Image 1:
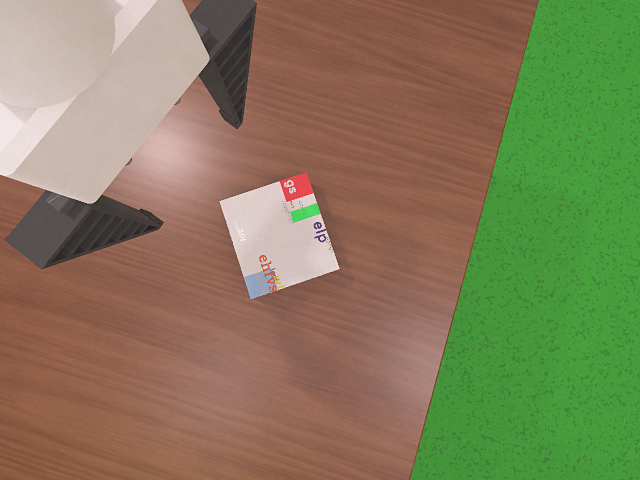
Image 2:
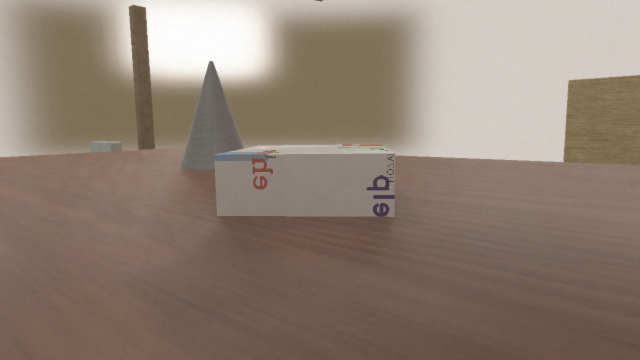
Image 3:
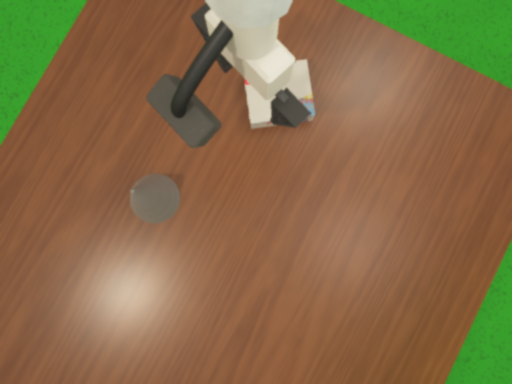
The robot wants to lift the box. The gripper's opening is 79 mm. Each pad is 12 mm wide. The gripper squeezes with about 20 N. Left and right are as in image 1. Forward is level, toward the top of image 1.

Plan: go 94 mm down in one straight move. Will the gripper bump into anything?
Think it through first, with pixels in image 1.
Path of the gripper's tip: [194, 170] to [226, 198]
Height above the table: 133 mm to 39 mm
Nothing is in the way.
Answer: No
